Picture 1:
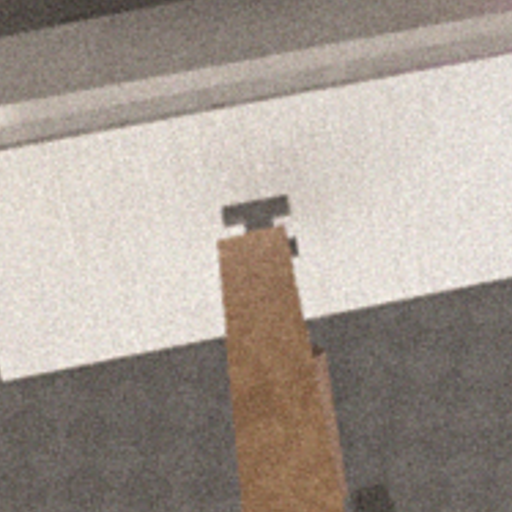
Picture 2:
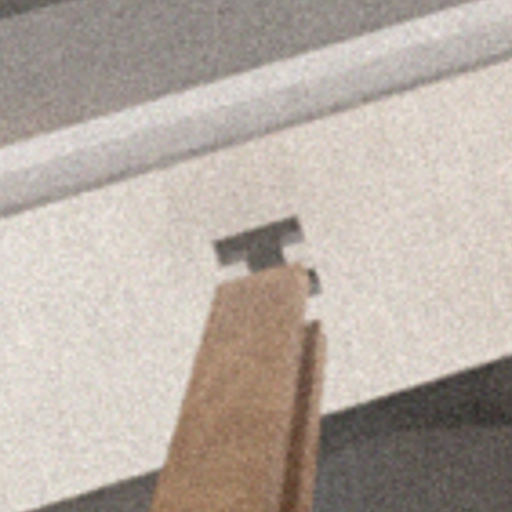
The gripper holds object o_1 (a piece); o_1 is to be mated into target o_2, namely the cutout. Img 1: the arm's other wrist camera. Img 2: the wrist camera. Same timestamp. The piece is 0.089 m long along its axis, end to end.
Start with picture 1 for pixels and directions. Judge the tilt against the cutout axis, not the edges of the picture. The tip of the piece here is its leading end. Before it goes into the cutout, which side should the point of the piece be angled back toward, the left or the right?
It should be angled back toward the right.
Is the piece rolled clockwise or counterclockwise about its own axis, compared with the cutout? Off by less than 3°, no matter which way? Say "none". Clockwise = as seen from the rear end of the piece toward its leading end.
none
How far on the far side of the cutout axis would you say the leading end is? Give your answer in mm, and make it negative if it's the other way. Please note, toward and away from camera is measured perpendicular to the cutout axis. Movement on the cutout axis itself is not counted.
0
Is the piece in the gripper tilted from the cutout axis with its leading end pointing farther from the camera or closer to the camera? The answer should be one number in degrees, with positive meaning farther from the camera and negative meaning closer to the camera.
-5.0
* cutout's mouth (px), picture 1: (259, 232)
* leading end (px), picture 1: (257, 261)
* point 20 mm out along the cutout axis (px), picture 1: (256, 282)
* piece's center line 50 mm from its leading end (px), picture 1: (288, 463)
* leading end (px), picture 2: (272, 313)
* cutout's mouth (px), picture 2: (267, 267)
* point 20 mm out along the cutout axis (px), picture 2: (274, 339)
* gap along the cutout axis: 13 mm
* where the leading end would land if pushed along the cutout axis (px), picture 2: (268, 269)
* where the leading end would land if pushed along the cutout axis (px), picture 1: (259, 230)
